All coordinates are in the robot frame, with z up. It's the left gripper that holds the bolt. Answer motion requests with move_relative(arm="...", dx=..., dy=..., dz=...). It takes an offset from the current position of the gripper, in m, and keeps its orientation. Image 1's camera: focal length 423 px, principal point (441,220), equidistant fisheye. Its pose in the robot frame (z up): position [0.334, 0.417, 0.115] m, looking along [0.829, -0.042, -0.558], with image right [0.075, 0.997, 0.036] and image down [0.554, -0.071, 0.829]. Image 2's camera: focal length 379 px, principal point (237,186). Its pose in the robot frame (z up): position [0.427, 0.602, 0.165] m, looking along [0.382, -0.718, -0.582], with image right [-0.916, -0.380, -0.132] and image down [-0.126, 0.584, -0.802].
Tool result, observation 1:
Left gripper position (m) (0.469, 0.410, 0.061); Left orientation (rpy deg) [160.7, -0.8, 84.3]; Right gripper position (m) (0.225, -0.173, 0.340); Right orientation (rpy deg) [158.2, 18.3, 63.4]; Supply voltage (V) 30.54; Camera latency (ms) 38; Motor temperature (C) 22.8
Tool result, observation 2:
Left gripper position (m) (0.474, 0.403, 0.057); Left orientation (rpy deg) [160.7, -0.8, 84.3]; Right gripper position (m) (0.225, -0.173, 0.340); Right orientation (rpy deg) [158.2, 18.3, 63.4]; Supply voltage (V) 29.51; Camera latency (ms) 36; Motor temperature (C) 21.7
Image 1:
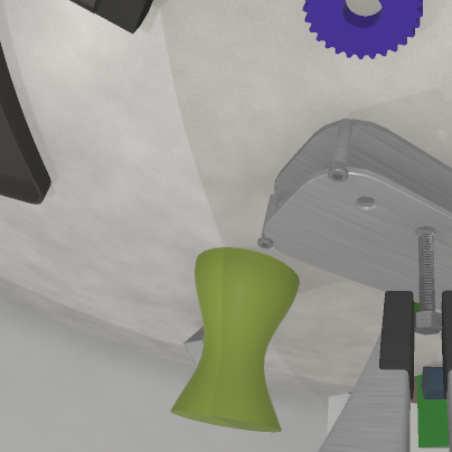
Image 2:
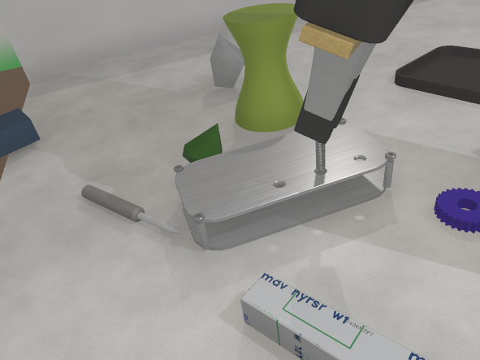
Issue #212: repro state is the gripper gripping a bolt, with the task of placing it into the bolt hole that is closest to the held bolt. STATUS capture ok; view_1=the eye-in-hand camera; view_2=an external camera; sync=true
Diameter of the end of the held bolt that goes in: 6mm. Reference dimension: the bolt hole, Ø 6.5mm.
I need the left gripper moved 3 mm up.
move_relative(arm="left", dx=0.000, dy=0.000, dz=0.003)

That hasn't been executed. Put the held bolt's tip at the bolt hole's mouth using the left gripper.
move_relative(arm="left", dx=0.000, dy=0.000, dz=-0.002)

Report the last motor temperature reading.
21.7 C
